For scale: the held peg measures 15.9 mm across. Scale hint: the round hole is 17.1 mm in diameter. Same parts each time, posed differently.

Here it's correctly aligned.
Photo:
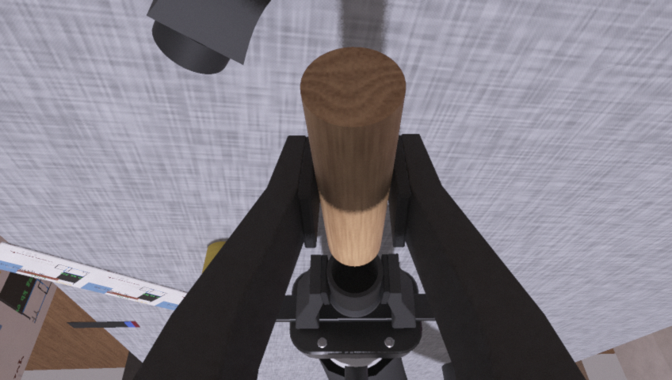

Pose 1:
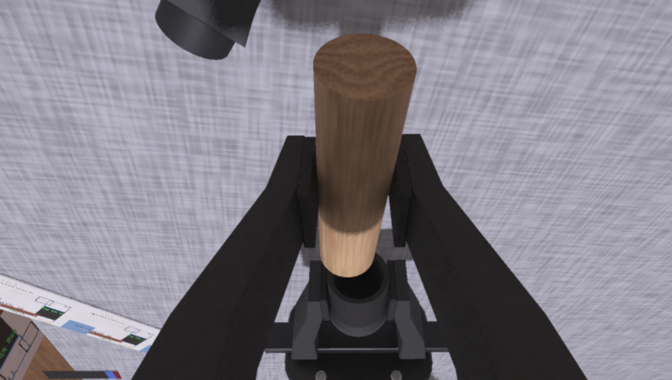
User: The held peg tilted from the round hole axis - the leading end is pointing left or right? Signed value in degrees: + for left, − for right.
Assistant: 3.5
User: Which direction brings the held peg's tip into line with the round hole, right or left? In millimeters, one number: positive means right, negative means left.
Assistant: 3
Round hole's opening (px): (358, 274)

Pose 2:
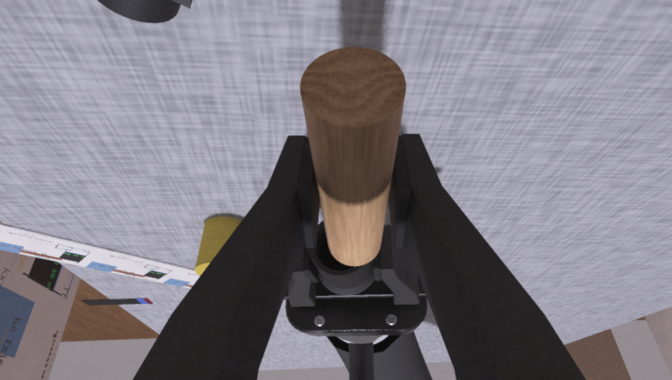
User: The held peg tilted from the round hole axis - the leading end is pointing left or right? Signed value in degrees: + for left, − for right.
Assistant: 4.6
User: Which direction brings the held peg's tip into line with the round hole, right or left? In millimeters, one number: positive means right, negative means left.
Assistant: -5
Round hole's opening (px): (340, 244)

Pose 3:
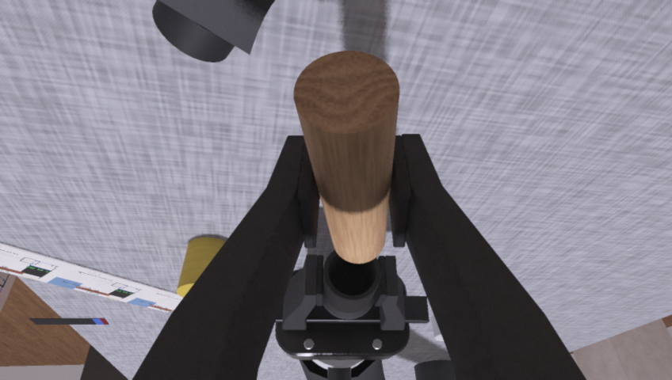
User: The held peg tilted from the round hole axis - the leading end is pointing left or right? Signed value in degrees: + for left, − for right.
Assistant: -5.8
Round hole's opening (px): (352, 271)

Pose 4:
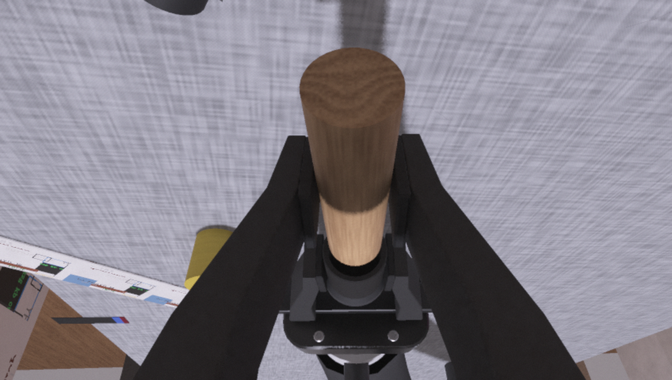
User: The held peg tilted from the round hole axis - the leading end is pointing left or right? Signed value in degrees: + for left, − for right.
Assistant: -0.2
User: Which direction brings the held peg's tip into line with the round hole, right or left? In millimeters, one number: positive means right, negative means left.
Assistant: 0
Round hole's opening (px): (354, 250)

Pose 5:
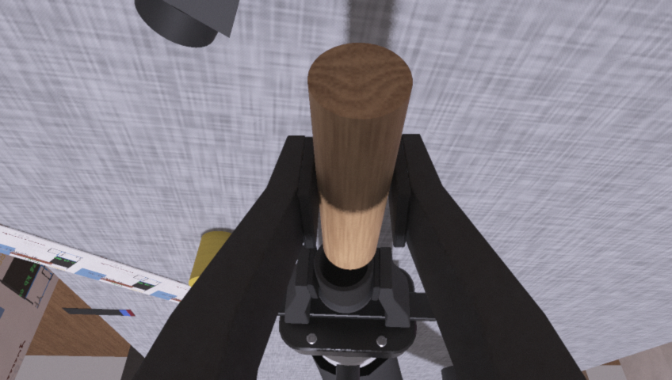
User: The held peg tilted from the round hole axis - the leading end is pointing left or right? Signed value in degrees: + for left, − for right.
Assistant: 2.3
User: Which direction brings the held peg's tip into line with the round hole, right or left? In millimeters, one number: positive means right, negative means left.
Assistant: -2
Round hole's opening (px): (343, 262)

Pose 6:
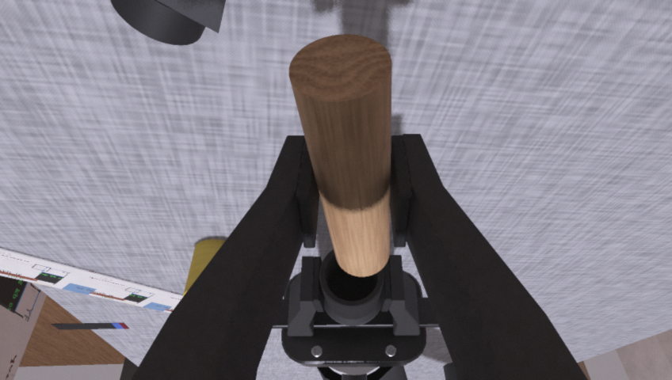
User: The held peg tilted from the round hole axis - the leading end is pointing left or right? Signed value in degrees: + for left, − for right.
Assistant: -3.8
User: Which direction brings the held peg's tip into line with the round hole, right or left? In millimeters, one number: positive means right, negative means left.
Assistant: -3
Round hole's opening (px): (351, 273)
